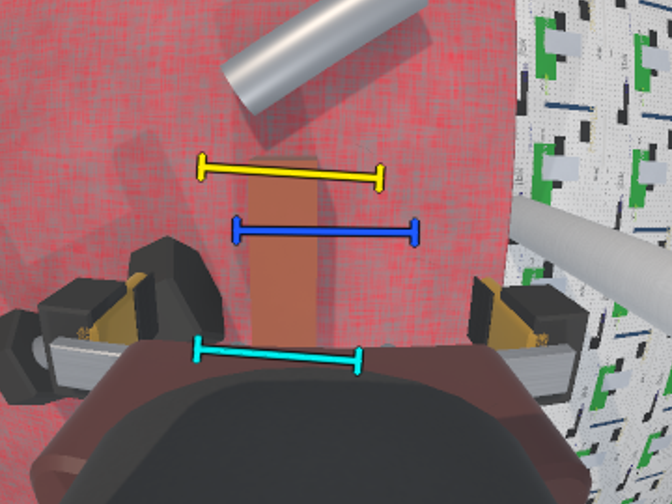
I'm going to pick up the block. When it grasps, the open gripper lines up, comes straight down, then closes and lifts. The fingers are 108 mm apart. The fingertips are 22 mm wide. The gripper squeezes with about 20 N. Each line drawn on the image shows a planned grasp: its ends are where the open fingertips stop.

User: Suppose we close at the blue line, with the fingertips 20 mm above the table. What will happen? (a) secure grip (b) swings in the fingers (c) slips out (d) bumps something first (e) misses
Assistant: a
